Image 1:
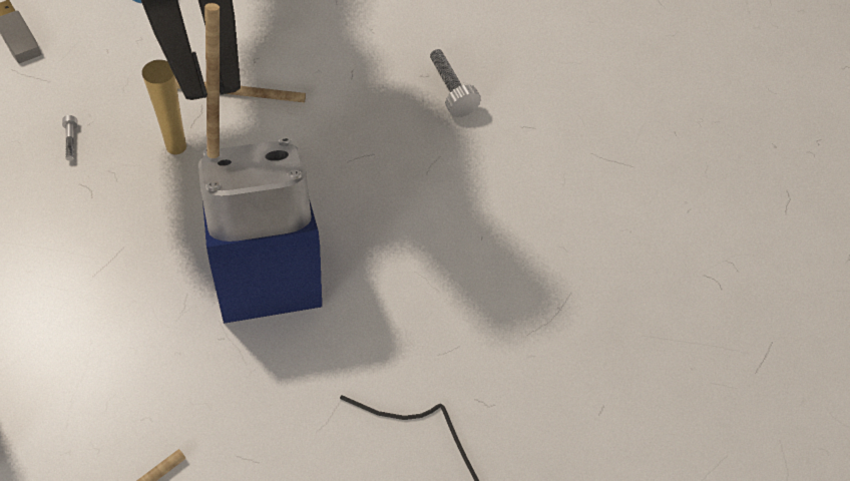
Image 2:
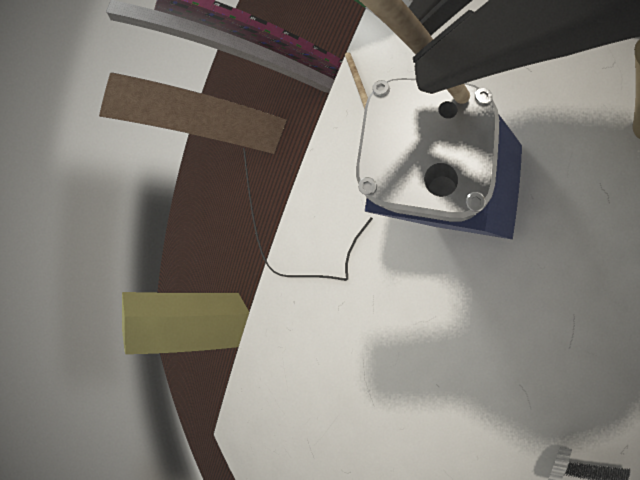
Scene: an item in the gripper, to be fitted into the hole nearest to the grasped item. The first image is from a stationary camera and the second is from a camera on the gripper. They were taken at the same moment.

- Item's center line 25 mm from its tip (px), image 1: [212, 108]
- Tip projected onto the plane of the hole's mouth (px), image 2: [461, 99]

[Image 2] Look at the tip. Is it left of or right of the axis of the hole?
Right

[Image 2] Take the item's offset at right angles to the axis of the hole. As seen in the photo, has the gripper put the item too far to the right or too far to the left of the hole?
It has put it too far to the right.

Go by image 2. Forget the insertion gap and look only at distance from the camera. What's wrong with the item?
Too far from the camera.
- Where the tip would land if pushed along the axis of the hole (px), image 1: [214, 159]
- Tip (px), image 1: [213, 154]
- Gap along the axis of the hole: 2.6 mm
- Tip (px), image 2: [461, 95]

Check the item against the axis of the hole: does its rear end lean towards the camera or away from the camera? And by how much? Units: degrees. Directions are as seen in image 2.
6.8 degrees towards

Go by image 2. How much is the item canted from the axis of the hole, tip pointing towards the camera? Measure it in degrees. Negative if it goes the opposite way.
-6.8
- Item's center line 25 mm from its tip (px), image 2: [436, 61]
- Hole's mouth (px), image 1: [224, 162]

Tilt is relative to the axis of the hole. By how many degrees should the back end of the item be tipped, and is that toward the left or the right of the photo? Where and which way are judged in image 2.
14.8°, toward the right.

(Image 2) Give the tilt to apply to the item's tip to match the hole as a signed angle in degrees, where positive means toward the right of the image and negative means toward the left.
-14.8°
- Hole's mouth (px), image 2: [447, 109]
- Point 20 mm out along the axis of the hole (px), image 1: [217, 120]
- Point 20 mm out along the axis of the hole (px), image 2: [445, 79]

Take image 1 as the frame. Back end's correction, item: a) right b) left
b

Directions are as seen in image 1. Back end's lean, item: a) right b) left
a
